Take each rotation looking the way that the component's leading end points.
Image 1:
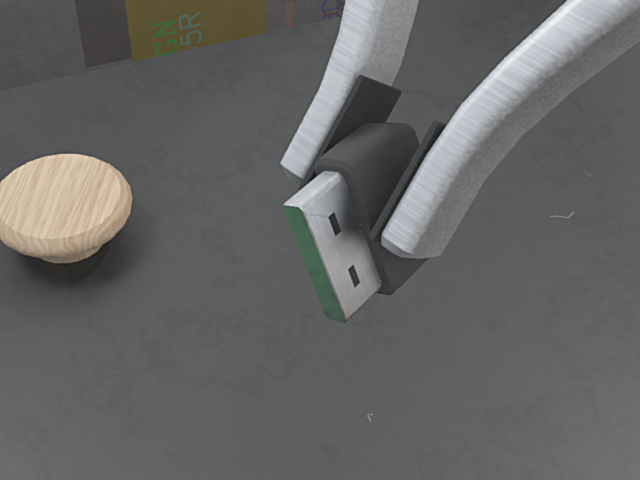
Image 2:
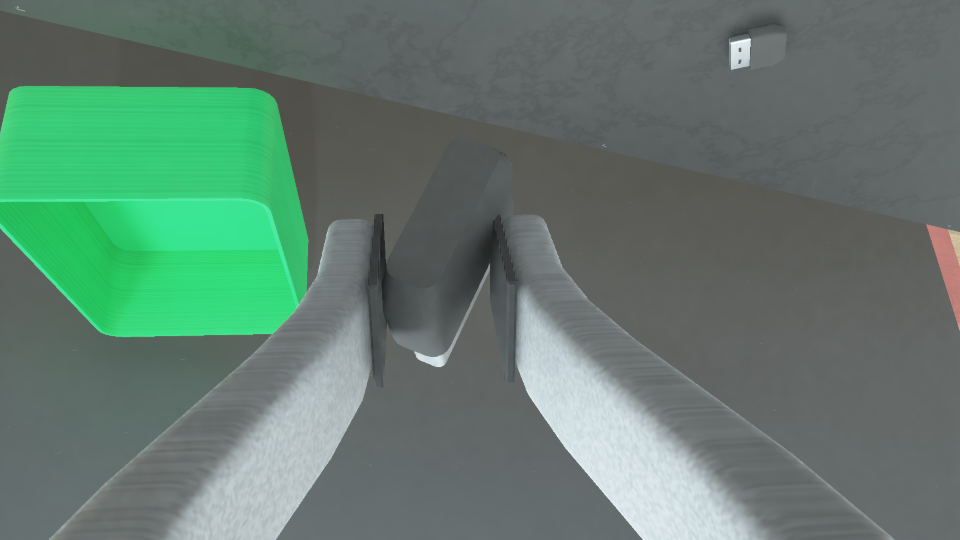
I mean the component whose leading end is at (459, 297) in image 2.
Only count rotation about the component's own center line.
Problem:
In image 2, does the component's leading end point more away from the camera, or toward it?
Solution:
Away
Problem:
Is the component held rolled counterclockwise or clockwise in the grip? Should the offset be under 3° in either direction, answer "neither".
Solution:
Clockwise
